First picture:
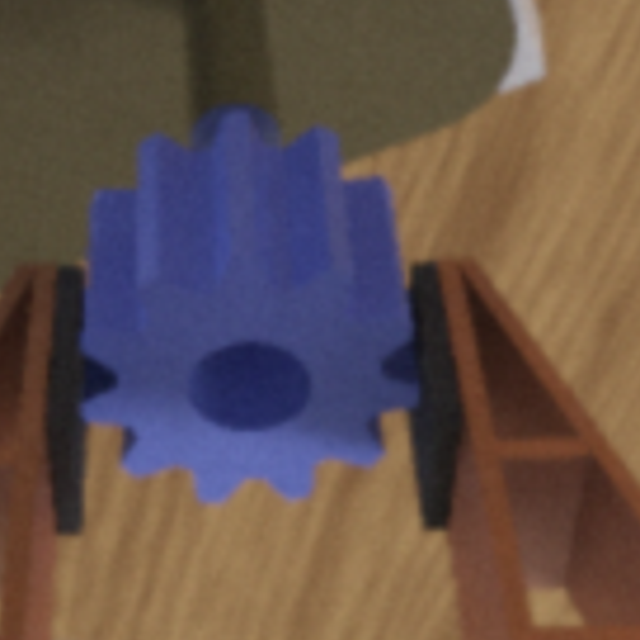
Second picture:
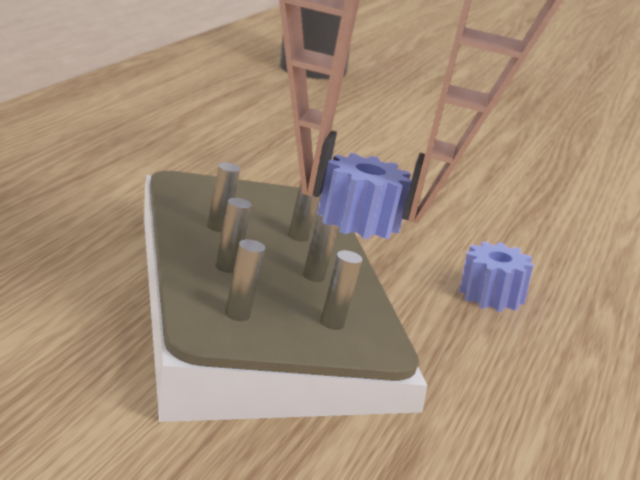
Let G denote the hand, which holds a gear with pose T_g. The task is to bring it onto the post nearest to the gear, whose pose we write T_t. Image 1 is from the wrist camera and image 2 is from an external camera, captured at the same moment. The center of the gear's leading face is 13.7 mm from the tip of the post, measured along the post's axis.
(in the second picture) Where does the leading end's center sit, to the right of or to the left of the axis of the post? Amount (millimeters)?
left, 0.2 mm

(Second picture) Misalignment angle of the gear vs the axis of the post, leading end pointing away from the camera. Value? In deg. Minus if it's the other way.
0

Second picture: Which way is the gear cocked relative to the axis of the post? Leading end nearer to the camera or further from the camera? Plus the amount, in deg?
0°

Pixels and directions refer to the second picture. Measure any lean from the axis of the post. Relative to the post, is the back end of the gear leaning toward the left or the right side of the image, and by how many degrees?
Toward the left side, 2 degrees

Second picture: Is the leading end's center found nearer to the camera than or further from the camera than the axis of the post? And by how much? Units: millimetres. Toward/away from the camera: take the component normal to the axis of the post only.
nearer, 0.7 mm

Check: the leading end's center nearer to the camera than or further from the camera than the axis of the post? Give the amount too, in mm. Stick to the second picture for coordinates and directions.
nearer, 0.7 mm
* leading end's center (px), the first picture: x=242, y=242
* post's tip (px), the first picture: x=235, y=141
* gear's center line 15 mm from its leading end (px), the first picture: x=248, y=361
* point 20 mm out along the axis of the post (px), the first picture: x=248, y=283
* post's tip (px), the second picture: x=349, y=256
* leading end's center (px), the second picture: x=358, y=220
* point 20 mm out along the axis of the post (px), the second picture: x=364, y=202
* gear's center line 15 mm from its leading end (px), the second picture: x=368, y=178
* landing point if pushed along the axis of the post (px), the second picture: x=349, y=257
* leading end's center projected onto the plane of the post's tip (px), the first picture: x=234, y=148

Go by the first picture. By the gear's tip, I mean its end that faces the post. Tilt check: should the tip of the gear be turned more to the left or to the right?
left

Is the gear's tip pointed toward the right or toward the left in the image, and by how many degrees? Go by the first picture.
Toward the right, 2°
